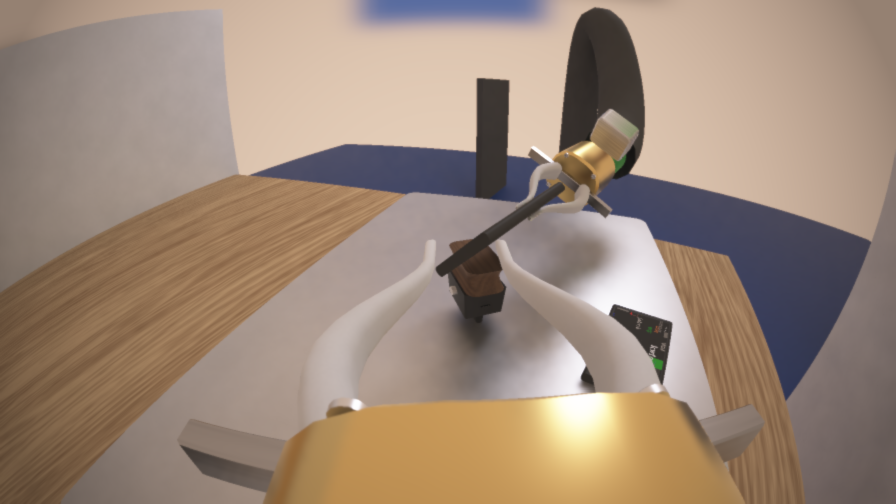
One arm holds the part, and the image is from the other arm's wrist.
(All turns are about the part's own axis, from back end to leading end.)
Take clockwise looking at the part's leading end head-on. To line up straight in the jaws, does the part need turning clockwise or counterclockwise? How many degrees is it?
counterclockwise, 19 degrees
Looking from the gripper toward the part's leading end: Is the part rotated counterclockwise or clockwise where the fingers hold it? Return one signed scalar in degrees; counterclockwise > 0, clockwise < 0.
+19
